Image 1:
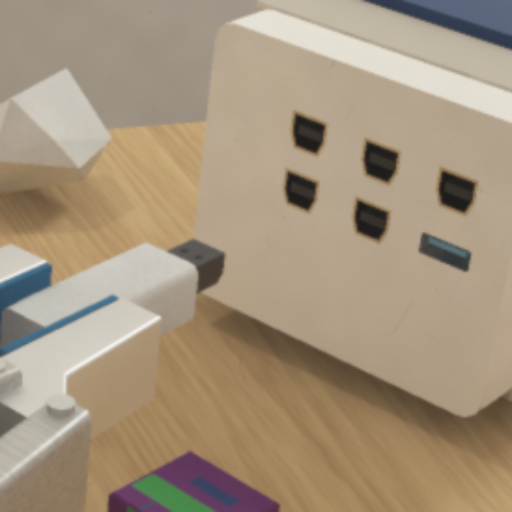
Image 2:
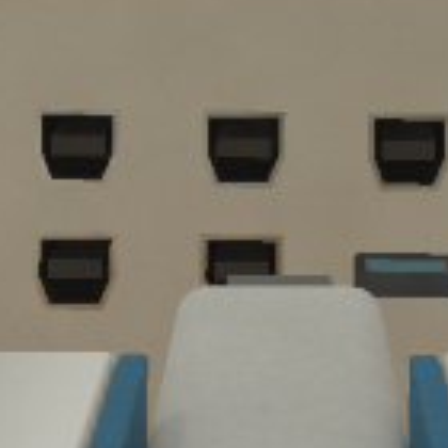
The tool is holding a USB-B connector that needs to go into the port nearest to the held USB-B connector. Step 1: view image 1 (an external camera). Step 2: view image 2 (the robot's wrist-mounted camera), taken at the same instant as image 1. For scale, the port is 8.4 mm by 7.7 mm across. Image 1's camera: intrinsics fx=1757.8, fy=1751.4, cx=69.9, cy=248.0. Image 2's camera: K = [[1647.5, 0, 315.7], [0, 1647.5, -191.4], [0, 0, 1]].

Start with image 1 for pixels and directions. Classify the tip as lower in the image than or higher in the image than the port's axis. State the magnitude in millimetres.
lower, 3.1 mm

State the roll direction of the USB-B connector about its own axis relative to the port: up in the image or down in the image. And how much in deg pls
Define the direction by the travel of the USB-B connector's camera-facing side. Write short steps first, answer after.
Across its tip, its midline runs from (206, 278) to (210, 245)
Matched to the port, that would run from (206, 278) to (210, 245)
So it's rolled about 0°
Answer: 0°

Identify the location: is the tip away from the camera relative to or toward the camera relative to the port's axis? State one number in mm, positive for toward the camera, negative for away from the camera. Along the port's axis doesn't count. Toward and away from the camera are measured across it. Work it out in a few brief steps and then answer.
Tip at (208, 261), port at (379, 162)
Gap along the axis ≈ 66.1 mm
Pushed straight in, it lands at (396, 170)
Its miss has a component of 11.7 px toward the camera
Scale that way ≈ 3.66 px/mm
Offset = 11.7 / 3.66 = 3.2 mm
Answer: 3.2
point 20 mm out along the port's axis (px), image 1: (327, 187)
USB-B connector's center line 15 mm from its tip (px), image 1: (158, 286)
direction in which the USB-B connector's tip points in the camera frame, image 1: [0.68, -0.30, 0.67]
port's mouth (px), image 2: (243, 149)
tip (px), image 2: (279, 321)
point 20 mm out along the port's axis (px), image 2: (238, 186)
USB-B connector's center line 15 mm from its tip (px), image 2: (278, 387)
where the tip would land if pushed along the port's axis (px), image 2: (281, 151)
